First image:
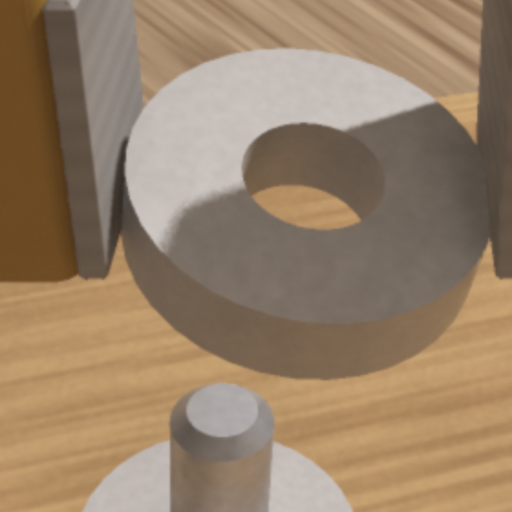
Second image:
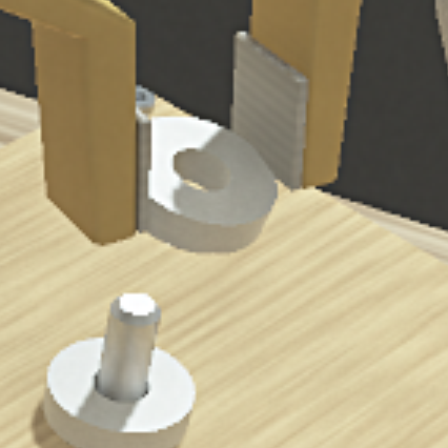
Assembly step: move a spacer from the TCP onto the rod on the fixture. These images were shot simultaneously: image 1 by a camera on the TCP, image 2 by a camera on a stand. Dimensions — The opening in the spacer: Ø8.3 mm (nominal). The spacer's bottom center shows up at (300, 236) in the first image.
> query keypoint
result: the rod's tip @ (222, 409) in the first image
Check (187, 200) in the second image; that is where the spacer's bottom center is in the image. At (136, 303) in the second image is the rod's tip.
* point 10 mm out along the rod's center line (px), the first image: (225, 302)
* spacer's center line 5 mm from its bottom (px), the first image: (312, 179)
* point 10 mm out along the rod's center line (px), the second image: (148, 243)
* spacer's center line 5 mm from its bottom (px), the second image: (200, 172)
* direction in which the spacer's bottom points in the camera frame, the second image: [-0.24, 0.61, 0.76]
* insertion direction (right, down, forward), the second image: [-0.09, 0.70, 0.71]
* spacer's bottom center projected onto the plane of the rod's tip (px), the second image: (167, 301)
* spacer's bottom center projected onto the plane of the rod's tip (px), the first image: (286, 423)

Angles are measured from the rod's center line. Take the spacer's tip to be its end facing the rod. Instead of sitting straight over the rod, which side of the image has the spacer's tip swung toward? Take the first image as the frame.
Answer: Left

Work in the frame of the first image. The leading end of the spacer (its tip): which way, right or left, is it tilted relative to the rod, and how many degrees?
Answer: Left, 5°

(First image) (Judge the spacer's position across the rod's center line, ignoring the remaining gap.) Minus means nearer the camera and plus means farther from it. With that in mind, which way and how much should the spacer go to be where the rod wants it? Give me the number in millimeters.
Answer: +1.0 mm

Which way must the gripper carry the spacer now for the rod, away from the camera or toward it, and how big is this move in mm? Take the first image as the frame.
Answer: Away from the camera, 1.0 mm.

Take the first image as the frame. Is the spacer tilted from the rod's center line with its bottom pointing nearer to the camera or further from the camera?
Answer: further

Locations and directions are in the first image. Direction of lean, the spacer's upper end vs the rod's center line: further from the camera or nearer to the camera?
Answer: nearer
